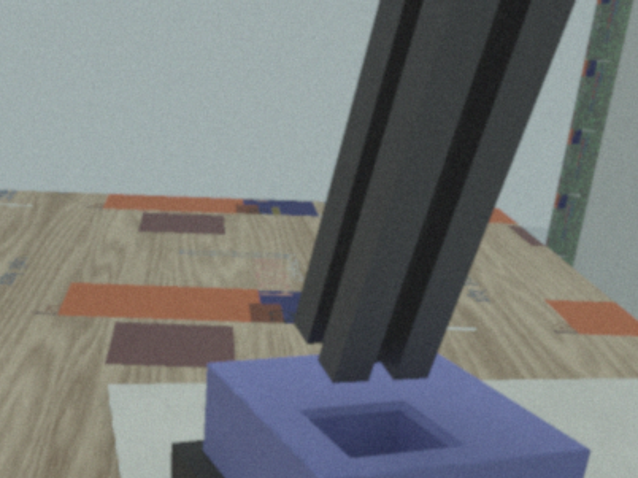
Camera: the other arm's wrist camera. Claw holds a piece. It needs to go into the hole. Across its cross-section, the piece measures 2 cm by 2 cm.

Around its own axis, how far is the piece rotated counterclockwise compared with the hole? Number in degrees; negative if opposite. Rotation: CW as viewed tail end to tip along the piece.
+1
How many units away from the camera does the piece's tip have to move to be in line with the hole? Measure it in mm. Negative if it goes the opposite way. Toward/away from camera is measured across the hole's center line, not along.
-5.4
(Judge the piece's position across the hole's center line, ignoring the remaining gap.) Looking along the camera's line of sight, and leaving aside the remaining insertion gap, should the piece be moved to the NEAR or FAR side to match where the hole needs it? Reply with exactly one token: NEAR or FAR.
NEAR
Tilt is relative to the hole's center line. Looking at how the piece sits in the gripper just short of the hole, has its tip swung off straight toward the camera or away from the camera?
Its tip has swung 12° away from the camera.
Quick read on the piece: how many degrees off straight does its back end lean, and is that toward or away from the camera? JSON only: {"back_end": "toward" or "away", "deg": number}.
{"back_end": "toward", "deg": 12}
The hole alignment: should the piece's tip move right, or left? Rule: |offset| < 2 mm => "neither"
right
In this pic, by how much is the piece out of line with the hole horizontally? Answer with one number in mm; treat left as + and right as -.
+5.7 mm
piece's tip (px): (359, 350)
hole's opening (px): (379, 427)
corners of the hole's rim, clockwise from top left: (307, 412), (401, 403), (454, 443), (354, 454)
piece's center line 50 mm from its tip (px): (448, 79)
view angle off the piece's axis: 60°
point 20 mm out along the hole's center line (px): (393, 325)
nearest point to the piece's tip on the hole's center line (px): (388, 362)
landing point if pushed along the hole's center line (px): (351, 414)
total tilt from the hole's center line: 16°
